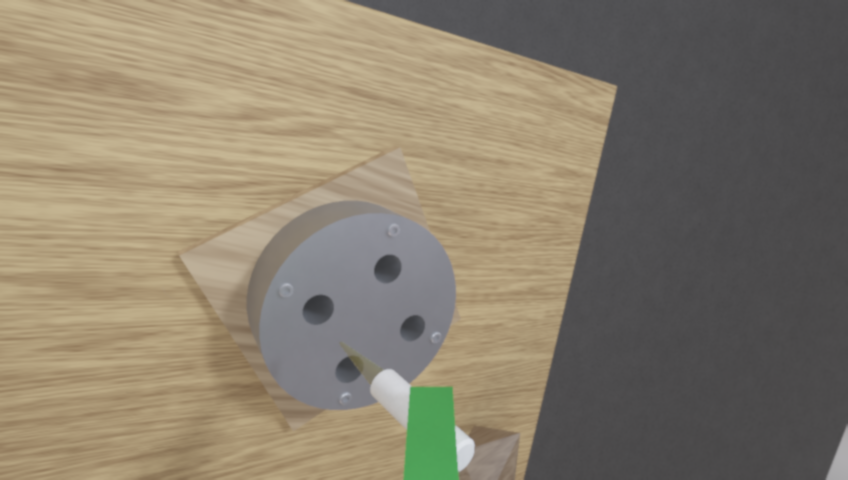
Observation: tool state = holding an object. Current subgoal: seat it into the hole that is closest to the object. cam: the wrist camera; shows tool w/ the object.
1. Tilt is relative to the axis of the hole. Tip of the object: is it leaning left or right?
Left.
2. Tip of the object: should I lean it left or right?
Right.
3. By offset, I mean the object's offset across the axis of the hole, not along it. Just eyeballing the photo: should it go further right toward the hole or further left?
It should go further right.
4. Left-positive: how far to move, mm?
-2.6 mm
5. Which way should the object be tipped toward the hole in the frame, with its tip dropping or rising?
dropping
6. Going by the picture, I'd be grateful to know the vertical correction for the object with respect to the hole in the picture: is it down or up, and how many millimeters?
Down, 1.8 mm
